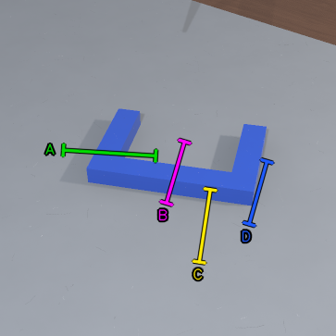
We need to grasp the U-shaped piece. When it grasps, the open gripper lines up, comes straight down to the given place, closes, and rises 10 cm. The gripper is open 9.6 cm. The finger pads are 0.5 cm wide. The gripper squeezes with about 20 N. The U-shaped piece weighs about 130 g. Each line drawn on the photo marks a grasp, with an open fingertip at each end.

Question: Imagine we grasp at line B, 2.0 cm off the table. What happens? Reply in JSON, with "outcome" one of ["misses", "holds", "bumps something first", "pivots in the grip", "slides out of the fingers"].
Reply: {"outcome": "misses"}
